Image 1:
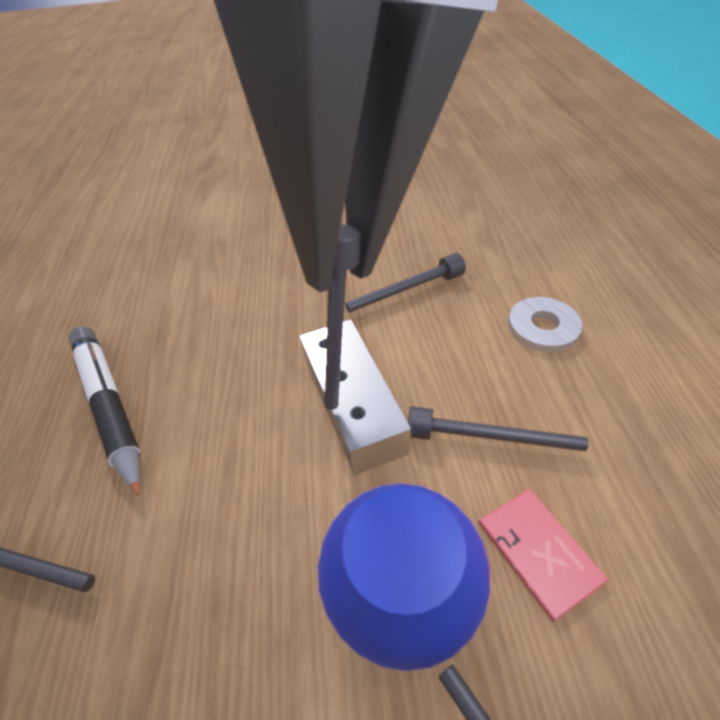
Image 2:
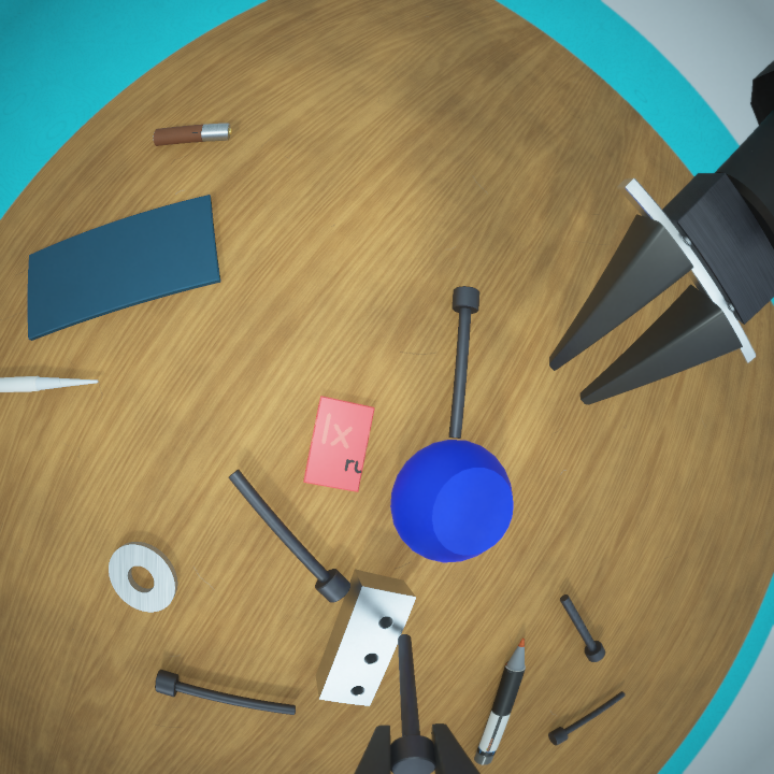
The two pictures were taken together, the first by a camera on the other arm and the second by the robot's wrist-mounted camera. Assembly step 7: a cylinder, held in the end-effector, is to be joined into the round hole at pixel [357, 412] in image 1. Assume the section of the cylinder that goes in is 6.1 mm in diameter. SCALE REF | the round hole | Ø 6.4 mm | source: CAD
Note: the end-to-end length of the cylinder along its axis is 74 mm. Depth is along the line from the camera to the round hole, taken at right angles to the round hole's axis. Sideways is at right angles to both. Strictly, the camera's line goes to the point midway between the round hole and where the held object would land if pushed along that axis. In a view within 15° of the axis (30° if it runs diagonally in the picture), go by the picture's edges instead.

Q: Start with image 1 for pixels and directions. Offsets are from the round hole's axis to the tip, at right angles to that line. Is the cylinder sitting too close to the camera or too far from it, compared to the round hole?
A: Too far
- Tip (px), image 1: [331, 405]

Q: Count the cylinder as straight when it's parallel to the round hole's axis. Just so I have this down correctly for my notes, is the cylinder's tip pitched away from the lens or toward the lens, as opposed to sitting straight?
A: Toward

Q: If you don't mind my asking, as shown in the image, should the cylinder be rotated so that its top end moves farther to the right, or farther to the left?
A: Its top end should move 9° farther to the left.

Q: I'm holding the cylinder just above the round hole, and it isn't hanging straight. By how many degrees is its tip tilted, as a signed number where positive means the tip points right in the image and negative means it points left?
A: -9°
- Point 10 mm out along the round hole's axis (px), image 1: [356, 398]
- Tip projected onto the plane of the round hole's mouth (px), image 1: [332, 411]
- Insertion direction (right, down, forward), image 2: [-0.24, 0.08, 0.97]
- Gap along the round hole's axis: 4.4 mm
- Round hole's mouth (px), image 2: [386, 622]
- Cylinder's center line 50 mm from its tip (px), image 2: [409, 716]
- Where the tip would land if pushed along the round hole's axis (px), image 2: [401, 634]
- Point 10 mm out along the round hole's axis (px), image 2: [391, 633]
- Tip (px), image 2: [404, 638]
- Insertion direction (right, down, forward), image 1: [0.06, 0.65, 0.76]
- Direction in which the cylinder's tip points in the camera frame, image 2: [0.00, 0.00, 1.00]
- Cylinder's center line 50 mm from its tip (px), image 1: [336, 299]
